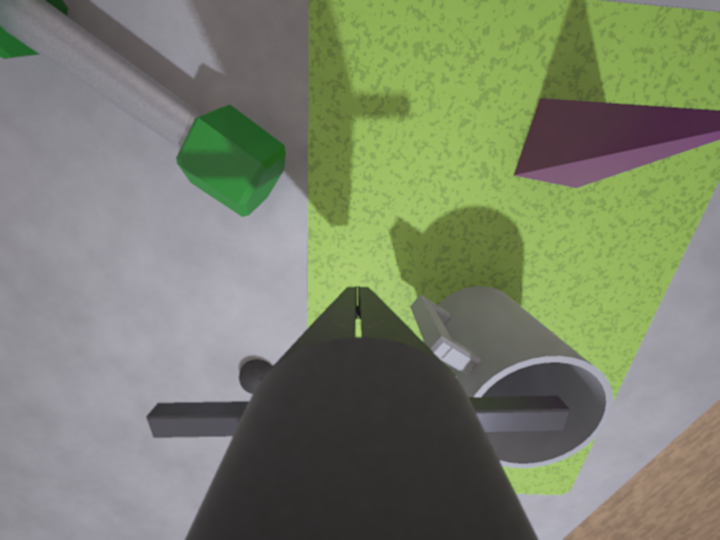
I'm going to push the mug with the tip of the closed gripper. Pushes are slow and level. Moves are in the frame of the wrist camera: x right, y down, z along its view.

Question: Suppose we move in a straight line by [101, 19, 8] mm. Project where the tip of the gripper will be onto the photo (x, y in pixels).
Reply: [521, 324]

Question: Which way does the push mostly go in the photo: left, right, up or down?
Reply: right

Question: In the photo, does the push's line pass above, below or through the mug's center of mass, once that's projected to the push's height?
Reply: Above it

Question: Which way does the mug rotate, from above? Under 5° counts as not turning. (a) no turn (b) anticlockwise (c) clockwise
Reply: c

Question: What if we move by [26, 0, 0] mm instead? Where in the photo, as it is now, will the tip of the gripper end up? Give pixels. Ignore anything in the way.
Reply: [401, 294]
